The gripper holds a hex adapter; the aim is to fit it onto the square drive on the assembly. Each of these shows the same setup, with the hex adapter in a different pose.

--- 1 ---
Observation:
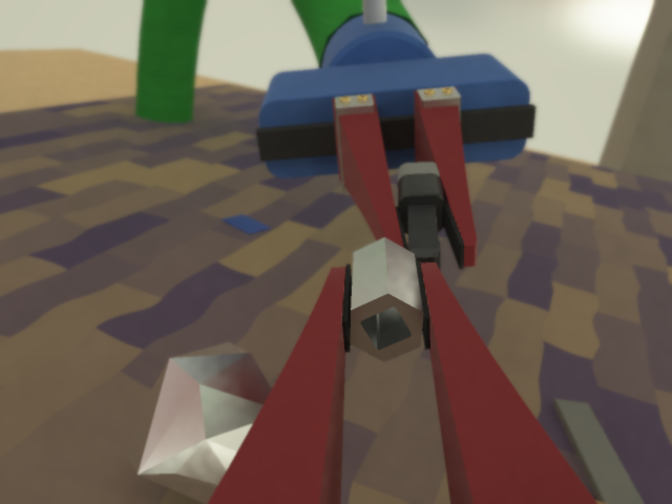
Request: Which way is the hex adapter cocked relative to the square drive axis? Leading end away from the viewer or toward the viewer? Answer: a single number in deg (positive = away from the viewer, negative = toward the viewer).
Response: +3

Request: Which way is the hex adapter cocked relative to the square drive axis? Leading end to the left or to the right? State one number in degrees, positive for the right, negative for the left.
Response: -3

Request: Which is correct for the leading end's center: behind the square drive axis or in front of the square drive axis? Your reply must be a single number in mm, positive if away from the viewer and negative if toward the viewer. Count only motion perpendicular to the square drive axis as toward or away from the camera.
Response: +0.2

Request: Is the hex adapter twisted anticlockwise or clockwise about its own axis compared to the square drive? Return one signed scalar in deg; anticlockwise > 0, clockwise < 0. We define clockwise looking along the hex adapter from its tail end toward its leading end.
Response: +25

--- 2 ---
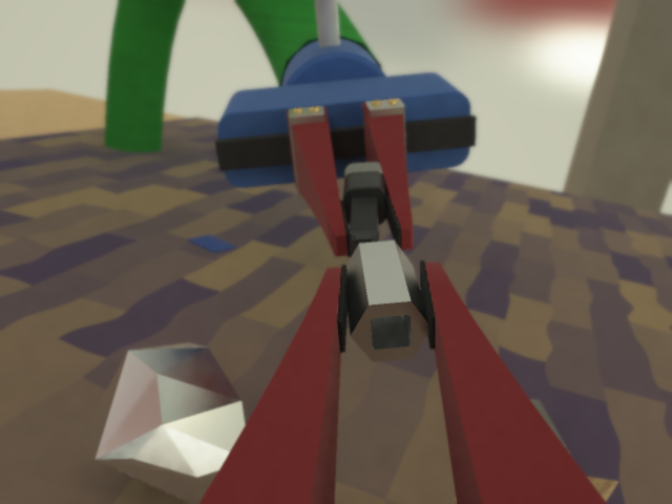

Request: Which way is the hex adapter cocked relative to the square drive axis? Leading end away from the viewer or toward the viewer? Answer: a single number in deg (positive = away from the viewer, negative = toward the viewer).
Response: -3

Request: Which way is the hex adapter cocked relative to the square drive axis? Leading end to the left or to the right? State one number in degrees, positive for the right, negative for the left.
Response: -5

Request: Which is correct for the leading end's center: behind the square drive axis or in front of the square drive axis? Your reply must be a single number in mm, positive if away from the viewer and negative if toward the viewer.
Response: -0.4

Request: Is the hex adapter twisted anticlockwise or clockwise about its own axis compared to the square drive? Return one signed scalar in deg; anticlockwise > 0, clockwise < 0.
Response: 0

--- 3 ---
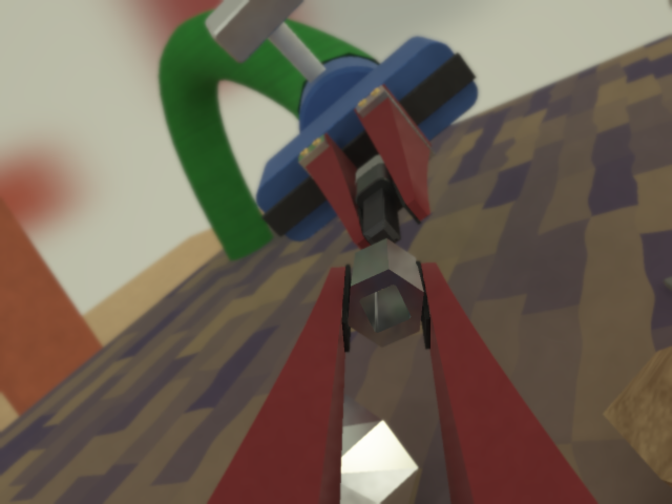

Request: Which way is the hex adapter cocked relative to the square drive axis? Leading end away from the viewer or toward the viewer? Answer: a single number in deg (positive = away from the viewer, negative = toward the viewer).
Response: +12

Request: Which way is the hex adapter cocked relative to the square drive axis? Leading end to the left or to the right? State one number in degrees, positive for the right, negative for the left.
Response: 0

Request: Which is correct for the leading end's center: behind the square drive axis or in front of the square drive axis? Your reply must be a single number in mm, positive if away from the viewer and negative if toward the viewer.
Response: +0.1

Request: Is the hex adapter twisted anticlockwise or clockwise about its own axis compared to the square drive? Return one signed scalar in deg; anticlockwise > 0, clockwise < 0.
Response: -13
